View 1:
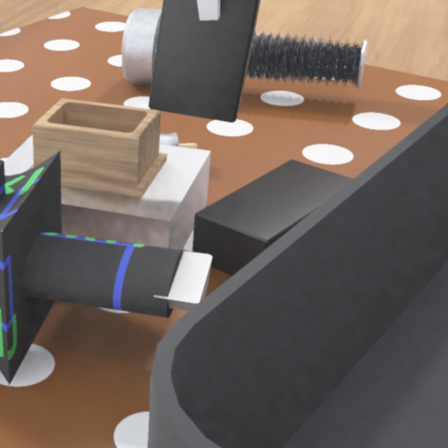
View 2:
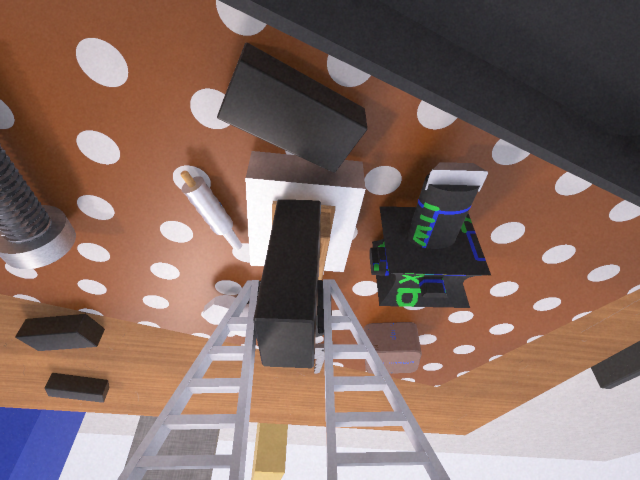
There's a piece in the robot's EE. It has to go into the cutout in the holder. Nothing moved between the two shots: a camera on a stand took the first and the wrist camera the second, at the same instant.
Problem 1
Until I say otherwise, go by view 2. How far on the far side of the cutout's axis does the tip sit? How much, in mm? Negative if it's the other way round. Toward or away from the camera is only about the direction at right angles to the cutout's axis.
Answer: -27.2

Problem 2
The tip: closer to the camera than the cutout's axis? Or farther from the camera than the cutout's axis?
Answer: closer

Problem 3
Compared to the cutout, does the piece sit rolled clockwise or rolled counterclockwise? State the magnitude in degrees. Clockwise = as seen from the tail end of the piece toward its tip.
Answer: 6 degrees counterclockwise

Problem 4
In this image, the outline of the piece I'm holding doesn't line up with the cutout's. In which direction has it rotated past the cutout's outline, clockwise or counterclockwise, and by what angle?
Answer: Counterclockwise, 6°.

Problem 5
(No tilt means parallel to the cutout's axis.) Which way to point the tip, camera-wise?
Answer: Toward the camera.

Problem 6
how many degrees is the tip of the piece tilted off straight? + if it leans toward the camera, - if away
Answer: -5°

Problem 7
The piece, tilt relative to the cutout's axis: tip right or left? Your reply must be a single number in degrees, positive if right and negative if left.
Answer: +2

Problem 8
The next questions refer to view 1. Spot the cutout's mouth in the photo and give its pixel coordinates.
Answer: x=97, y=116

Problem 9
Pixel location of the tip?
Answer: x=194, y=107

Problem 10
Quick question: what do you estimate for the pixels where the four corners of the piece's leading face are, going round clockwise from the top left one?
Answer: x=158, y=92, x=238, y=106, x=233, y=123, x=149, y=109

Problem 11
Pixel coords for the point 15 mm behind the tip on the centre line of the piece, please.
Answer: x=203, y=53

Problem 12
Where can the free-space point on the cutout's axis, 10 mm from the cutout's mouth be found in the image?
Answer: x=97, y=83

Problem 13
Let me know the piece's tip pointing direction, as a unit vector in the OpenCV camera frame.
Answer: [-0.07, 0.87, 0.49]

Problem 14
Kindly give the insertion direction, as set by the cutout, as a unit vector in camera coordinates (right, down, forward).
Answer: [0.03, 0.87, 0.49]

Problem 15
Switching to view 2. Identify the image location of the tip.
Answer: x=299, y=225

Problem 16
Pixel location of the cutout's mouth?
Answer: x=299, y=260

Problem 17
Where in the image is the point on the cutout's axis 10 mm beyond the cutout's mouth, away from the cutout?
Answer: x=298, y=279

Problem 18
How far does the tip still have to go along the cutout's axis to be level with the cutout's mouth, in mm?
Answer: 5.6 mm

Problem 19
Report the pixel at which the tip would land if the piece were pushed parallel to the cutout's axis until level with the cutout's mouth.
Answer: x=300, y=214

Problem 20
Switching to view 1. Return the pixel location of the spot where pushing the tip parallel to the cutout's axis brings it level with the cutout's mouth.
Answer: x=193, y=126

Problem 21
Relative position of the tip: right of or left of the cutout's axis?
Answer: right

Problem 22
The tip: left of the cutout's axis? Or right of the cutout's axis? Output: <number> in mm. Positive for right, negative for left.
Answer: +26.6
